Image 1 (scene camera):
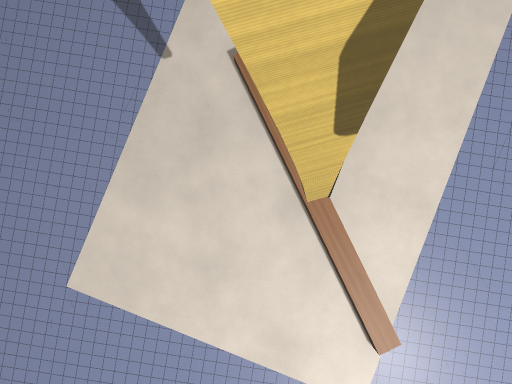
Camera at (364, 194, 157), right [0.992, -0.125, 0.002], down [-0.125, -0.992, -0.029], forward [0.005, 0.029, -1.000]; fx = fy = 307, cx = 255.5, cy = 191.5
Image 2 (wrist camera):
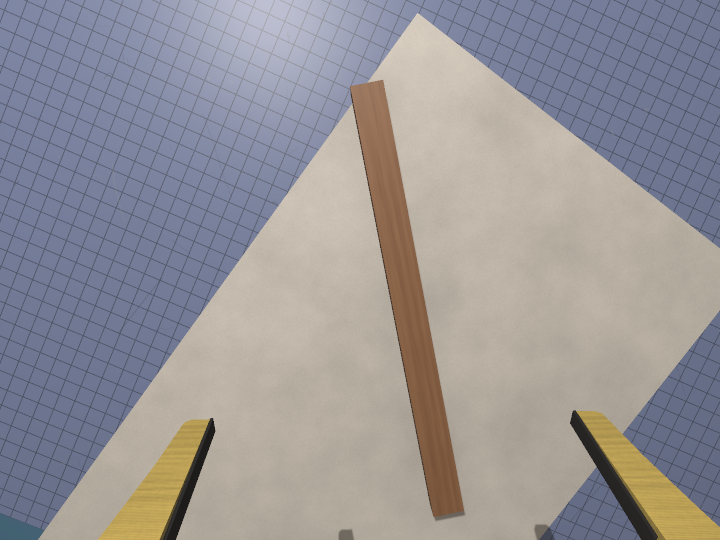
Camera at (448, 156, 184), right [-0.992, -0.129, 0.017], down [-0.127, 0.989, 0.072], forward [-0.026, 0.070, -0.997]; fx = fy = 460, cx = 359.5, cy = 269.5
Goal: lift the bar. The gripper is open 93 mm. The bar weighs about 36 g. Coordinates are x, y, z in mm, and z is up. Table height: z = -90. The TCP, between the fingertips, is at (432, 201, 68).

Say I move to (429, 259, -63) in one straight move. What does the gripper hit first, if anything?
Nothing

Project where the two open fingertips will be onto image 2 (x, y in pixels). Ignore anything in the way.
(279, 429) and (446, 425)

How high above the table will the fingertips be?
27 mm

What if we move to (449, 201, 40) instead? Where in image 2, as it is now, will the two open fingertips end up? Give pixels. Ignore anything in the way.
(187, 379) and (477, 373)
